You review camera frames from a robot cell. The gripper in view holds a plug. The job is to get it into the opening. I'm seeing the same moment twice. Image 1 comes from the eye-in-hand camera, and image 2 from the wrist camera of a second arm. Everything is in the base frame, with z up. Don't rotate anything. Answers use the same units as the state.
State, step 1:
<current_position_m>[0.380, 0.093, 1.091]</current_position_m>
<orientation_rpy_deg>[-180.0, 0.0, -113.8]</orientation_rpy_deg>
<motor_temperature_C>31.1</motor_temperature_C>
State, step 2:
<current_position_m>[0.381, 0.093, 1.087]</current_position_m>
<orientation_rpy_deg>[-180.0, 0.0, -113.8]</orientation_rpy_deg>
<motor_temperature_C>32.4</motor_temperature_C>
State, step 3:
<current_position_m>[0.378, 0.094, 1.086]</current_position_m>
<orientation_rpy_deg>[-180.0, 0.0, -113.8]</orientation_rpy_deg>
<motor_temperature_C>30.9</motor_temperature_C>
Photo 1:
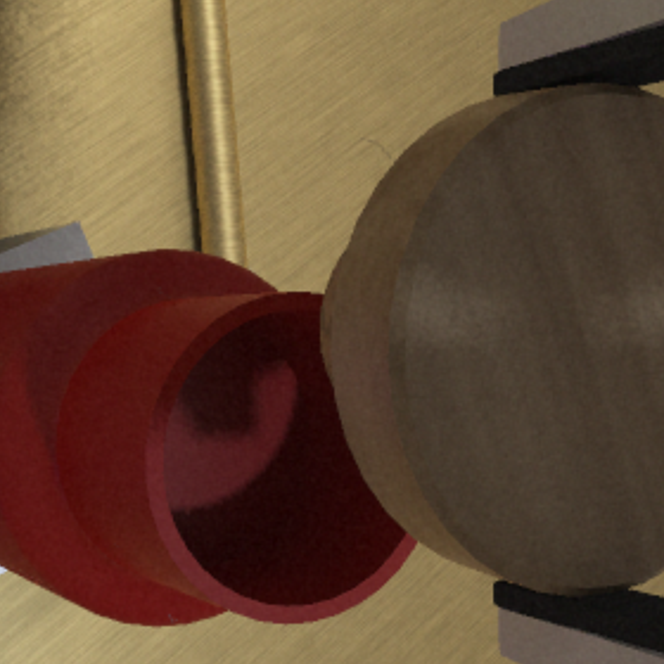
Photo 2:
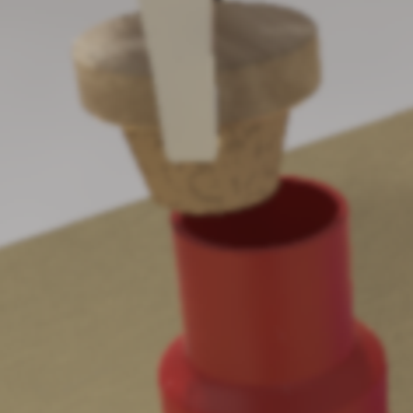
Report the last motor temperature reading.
30.9 C
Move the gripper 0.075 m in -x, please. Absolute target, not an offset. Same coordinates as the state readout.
[0.303, 0.094, 1.086]
